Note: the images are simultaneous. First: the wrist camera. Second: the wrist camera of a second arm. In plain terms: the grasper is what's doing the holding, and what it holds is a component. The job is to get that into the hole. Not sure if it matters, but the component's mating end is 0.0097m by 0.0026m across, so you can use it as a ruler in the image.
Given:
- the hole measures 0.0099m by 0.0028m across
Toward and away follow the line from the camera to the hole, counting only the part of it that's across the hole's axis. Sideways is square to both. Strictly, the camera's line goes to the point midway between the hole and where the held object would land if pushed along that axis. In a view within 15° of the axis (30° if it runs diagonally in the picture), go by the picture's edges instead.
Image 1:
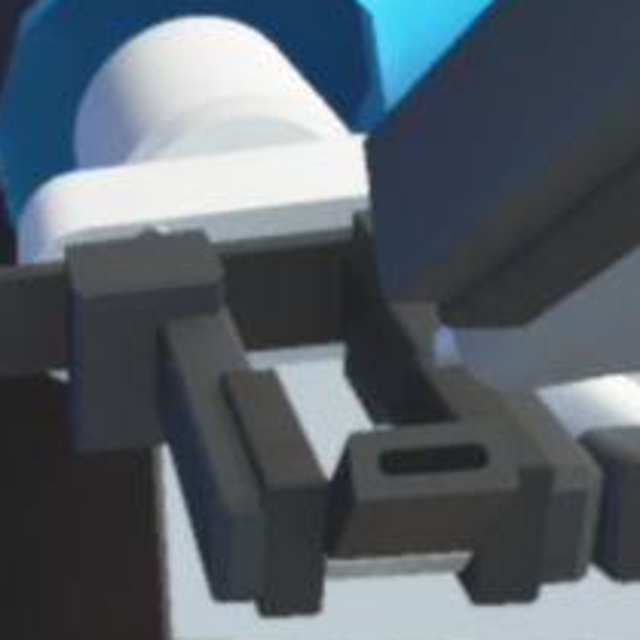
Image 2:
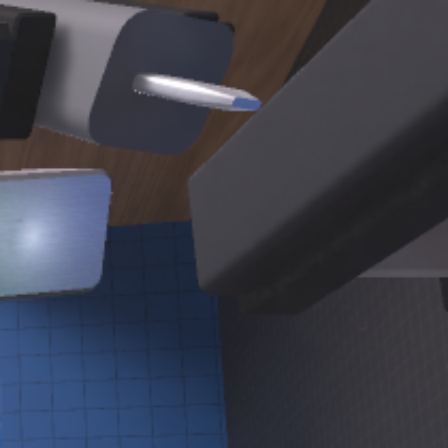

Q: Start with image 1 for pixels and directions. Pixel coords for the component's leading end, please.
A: (457, 357)

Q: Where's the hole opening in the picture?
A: (432, 459)

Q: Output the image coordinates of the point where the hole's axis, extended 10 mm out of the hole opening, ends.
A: (456, 414)

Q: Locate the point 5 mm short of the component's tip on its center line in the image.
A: (488, 335)

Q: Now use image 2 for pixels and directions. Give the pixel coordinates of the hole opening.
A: (297, 166)

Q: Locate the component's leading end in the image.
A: (246, 103)

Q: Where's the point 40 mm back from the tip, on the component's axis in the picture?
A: (52, 61)

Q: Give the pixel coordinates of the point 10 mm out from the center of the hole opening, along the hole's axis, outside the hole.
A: (256, 139)

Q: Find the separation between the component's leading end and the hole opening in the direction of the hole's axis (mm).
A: 17 mm

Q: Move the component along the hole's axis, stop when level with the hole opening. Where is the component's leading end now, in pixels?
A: (315, 145)

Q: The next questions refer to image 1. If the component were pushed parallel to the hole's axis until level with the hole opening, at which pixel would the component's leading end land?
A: (416, 439)

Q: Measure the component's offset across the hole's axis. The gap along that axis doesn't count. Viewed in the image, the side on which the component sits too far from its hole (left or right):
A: Left

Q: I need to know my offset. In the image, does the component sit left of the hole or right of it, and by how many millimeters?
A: Left of it, 2 mm

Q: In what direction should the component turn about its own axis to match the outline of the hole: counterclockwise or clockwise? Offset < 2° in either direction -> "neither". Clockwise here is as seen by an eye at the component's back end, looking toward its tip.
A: Clockwise

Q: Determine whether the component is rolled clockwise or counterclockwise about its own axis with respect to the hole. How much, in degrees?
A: Counterclockwise, 10°

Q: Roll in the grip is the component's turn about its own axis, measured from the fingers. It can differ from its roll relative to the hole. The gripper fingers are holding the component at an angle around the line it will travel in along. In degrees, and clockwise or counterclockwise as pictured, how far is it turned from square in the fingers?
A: 8 degrees, counterclockwise

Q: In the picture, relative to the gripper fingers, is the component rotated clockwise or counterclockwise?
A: It's rotated counterclockwise.

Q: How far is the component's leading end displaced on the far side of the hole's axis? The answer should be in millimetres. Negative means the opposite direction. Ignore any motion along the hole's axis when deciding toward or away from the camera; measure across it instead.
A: 1

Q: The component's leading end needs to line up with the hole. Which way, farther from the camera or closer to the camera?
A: Closer

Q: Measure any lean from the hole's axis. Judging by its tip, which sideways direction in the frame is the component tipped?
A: Left

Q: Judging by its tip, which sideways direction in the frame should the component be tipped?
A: Right

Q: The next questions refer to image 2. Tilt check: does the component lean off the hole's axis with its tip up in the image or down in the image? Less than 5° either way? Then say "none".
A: Up
